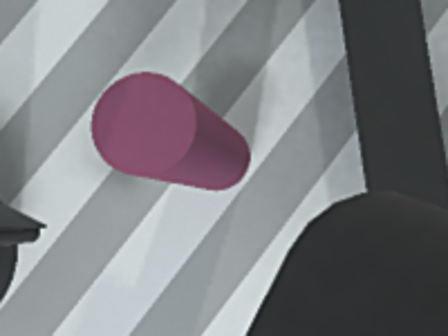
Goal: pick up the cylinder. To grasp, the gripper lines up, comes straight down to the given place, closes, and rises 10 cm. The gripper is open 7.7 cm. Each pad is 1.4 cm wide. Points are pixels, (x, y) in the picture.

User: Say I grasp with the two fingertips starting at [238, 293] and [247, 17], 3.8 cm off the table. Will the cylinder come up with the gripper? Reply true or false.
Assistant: false
